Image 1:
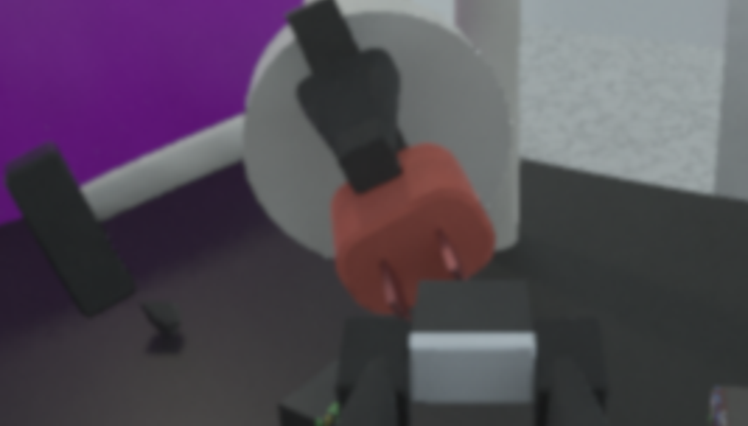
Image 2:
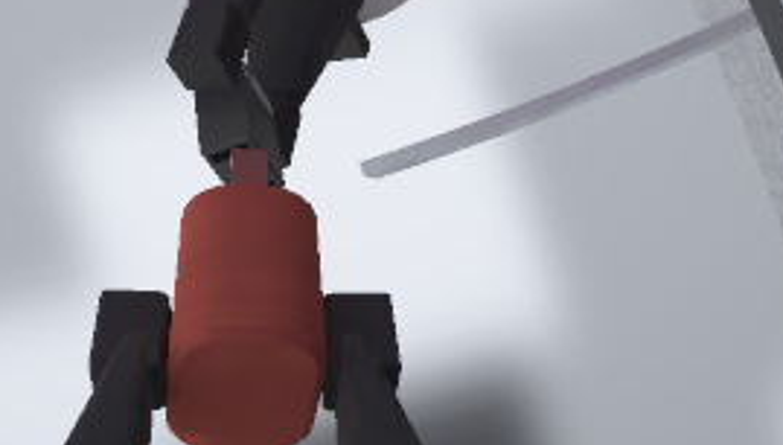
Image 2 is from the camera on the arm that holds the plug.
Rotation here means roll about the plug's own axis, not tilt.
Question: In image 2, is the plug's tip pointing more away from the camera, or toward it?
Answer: Away
